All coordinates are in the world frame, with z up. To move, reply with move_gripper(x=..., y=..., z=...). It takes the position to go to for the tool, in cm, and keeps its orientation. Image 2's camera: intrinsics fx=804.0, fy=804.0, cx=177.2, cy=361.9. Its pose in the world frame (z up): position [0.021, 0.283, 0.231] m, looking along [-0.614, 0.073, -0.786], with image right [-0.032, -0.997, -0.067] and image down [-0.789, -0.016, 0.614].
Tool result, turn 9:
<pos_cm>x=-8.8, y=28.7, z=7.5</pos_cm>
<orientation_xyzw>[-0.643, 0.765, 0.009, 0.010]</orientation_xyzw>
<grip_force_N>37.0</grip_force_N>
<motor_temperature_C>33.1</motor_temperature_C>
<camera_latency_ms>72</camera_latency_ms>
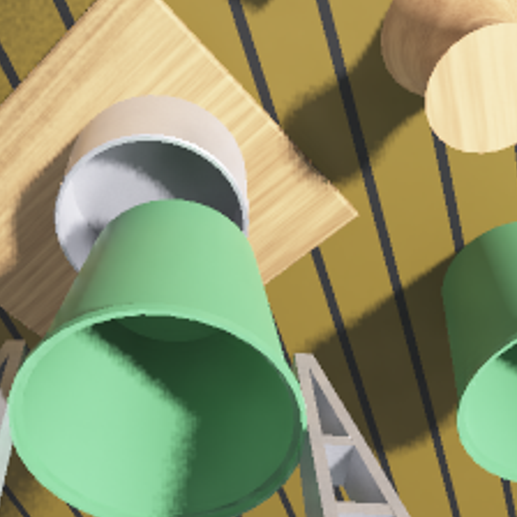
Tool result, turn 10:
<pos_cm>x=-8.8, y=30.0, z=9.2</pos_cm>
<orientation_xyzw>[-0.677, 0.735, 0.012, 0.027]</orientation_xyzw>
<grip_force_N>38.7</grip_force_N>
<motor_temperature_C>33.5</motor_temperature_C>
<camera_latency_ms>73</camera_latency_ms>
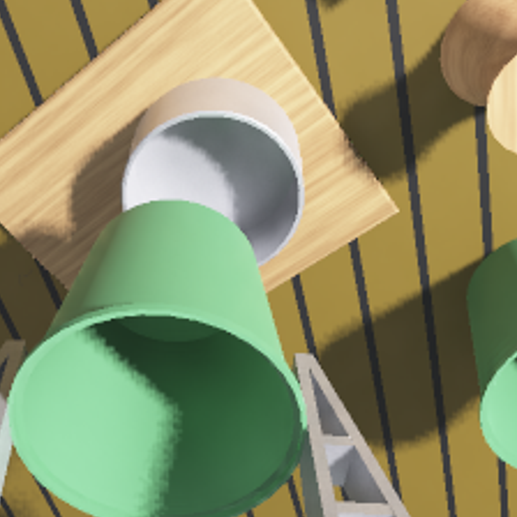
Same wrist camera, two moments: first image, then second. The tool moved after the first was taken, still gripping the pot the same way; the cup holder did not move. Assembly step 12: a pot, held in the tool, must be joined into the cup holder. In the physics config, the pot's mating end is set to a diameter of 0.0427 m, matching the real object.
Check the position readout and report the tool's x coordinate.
-8.8 cm
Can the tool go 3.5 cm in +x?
move_gripper(x=-5.3, y=30.0, z=9.2)
